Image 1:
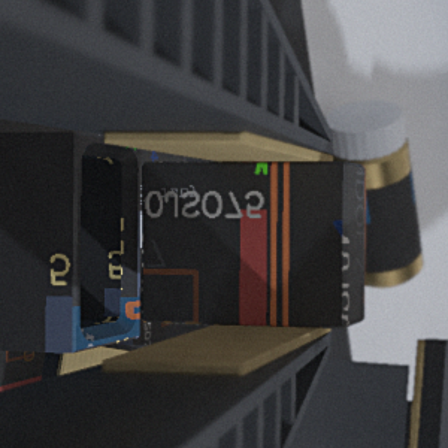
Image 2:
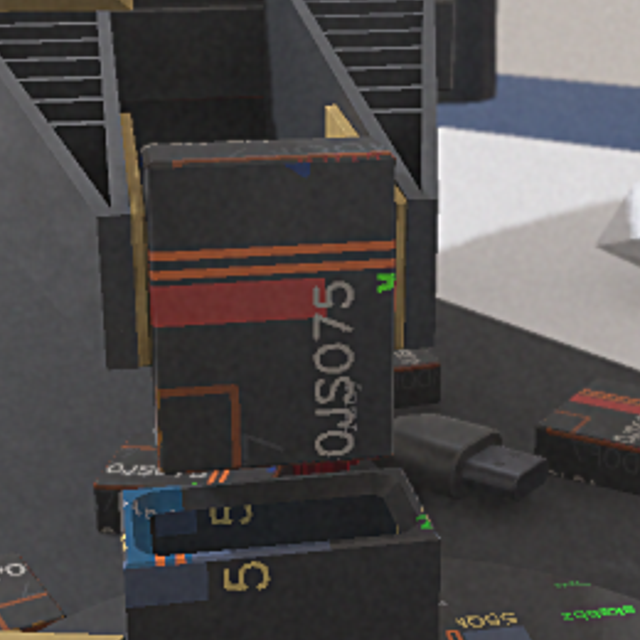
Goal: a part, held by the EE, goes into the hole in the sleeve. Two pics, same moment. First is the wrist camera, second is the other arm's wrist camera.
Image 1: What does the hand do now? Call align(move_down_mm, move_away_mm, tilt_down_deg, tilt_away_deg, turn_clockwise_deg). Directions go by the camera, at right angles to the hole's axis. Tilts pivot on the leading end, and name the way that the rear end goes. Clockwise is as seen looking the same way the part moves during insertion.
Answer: align(0.1, -0.5, 0, 0, 0)
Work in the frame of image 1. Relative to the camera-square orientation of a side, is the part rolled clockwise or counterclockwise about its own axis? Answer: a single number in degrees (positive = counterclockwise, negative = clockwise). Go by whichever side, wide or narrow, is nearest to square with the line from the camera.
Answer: 1.8
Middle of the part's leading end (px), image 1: x=156, y=241
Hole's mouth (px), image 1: x=110, y=241
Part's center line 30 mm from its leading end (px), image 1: x=345, y=244
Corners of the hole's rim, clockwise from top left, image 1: x=88, y=154, x=132, y=159, x=130, y=321, x=87, y=330
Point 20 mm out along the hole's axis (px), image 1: x=233, y=243
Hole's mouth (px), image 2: x=273, y=511
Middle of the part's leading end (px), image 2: x=272, y=449
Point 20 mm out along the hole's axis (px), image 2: x=268, y=332
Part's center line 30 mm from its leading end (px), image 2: x=266, y=165
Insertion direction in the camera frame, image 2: [0.01, 0.96, 0.29]
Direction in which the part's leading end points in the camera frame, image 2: [0.00, 0.96, 0.29]
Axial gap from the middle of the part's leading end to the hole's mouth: 7 mm
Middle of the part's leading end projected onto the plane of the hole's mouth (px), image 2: x=274, y=513
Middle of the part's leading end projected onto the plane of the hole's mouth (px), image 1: x=112, y=240
